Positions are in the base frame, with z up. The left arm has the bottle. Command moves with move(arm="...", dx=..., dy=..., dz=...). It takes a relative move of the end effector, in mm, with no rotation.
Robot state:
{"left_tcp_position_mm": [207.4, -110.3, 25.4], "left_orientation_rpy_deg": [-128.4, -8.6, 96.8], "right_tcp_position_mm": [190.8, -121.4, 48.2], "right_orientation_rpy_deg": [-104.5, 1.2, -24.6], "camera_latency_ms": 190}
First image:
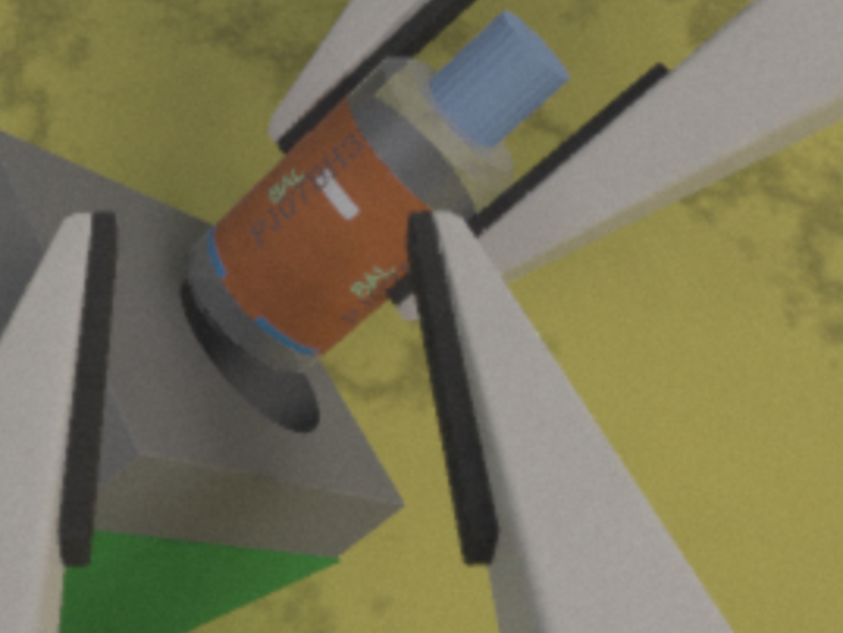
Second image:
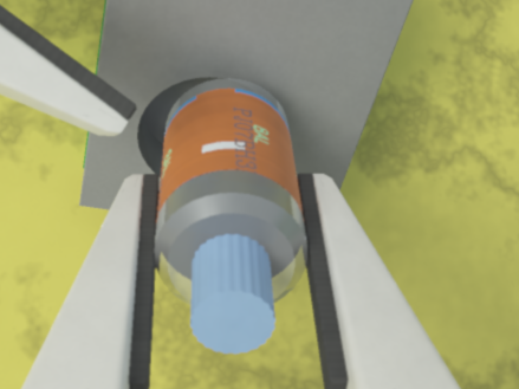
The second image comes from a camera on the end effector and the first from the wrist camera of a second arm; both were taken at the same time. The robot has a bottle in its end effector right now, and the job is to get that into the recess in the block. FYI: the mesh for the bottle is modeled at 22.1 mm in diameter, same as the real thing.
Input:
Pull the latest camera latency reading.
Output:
190 ms
